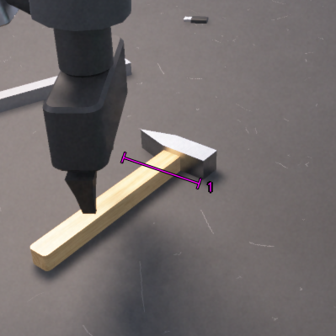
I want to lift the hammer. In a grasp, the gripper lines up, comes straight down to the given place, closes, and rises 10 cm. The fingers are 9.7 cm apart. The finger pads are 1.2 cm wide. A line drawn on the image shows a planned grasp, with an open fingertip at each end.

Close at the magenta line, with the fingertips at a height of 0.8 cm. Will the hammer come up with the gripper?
Yes.
